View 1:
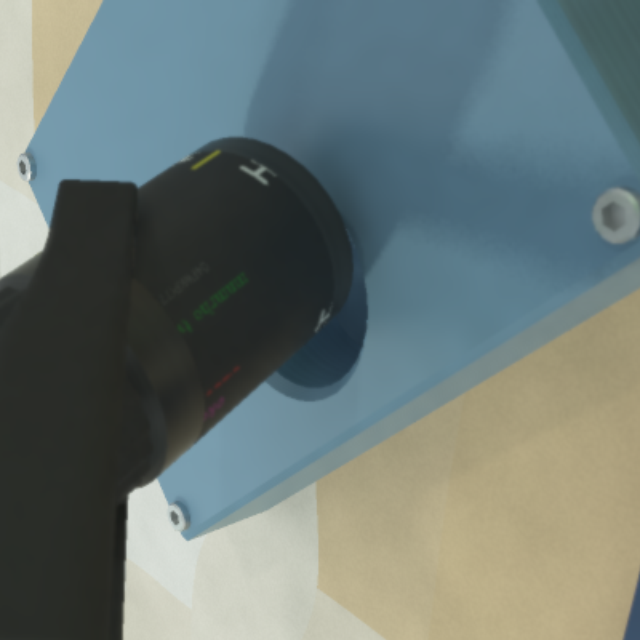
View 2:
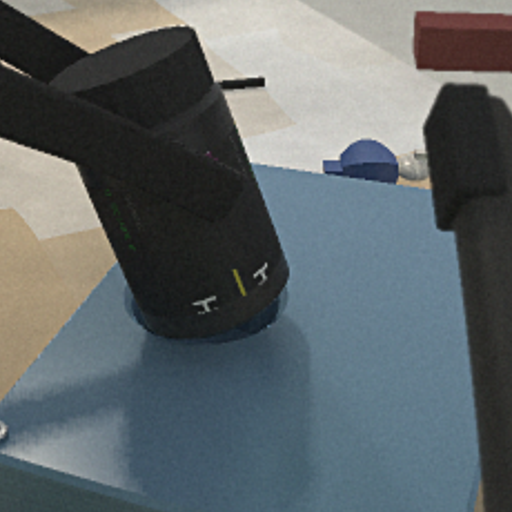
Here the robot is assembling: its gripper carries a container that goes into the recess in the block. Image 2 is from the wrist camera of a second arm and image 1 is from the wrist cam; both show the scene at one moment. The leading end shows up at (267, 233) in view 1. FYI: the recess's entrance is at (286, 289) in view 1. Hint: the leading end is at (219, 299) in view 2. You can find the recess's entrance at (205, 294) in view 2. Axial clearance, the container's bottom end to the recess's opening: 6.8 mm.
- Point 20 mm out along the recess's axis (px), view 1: (196, 313)
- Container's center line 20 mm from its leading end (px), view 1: (195, 289)
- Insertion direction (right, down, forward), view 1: [0.82, -0.25, 0.51]
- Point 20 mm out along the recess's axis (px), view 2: (204, 226)
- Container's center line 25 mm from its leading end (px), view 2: (182, 210)
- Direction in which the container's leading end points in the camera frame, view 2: [0.36, 0.89, 0.27]
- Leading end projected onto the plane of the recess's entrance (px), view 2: (219, 322)
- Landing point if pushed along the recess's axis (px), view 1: (297, 226)
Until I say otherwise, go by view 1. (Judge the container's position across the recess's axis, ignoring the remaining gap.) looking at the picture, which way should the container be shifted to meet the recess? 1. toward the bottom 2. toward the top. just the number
1
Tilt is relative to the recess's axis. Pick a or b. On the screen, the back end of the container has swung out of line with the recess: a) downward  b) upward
a
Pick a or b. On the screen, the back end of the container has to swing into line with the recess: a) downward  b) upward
b
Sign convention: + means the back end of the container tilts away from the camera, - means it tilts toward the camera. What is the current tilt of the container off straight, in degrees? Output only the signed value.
-8.5
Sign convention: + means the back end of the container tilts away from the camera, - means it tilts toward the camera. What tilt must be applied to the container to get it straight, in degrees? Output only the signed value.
+8.5
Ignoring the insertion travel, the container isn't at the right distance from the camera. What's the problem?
It's too close to the camera.
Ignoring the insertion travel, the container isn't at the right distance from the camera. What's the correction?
Move it farther from the camera.
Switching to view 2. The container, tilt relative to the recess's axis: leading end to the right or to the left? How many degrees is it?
Right, 19.3°
